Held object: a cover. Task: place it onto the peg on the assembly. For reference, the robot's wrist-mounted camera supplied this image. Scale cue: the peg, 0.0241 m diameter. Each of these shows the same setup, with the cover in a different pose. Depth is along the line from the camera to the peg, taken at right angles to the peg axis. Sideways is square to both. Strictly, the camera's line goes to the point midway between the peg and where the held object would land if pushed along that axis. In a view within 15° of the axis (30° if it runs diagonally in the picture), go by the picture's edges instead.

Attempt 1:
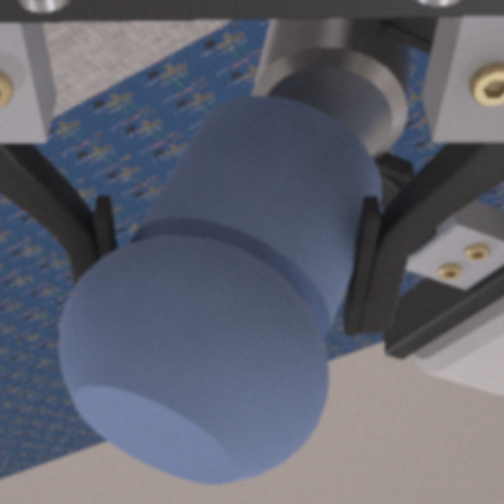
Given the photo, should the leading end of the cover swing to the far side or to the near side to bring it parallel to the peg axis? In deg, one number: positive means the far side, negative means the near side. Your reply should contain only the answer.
5

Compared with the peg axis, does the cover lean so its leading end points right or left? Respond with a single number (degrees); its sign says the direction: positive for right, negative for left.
12
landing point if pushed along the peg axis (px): (293, 134)
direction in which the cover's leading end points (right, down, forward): [0.42, -0.75, 0.51]

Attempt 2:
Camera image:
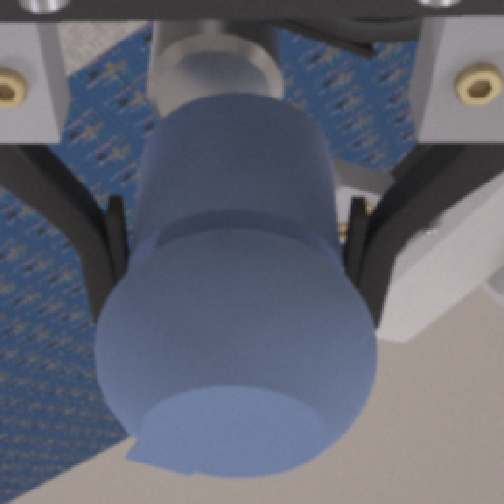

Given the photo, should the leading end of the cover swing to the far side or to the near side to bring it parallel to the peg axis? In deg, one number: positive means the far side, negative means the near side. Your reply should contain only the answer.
0

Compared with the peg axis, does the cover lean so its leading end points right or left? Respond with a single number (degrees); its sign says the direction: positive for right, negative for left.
0
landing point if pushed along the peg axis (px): (236, 93)
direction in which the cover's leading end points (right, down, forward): [0.06, -0.75, 0.66]

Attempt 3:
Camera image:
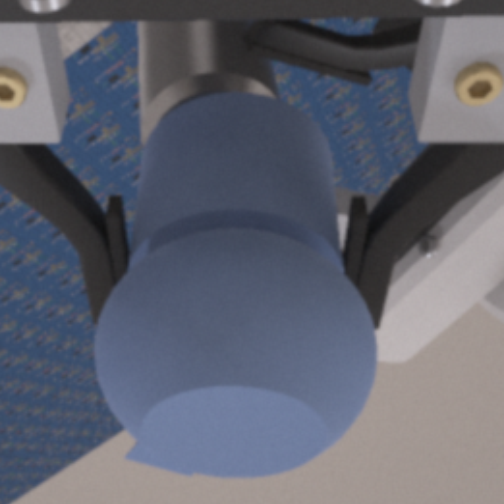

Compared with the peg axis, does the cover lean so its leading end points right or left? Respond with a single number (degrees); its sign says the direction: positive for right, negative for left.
6
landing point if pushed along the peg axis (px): (231, 135)
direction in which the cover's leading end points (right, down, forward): [0.06, -0.75, 0.66]

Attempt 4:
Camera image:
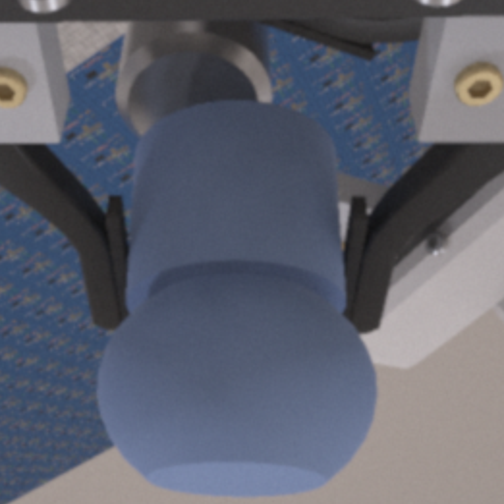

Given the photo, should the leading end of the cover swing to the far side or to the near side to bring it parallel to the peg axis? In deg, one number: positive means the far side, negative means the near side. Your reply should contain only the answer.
15

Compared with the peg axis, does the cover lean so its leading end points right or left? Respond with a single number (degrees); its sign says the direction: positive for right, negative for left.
-1
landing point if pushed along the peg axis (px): (234, 126)
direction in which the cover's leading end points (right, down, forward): [0.03, -0.90, 0.44]

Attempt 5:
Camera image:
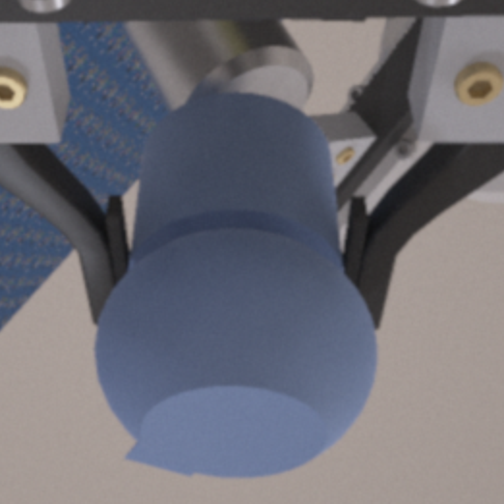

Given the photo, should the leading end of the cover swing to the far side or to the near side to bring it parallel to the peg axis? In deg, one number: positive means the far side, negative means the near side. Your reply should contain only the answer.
-18

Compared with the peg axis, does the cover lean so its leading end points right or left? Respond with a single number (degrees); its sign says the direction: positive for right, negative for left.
19
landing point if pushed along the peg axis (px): (215, 130)
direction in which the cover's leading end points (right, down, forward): [0.06, -0.75, 0.66]
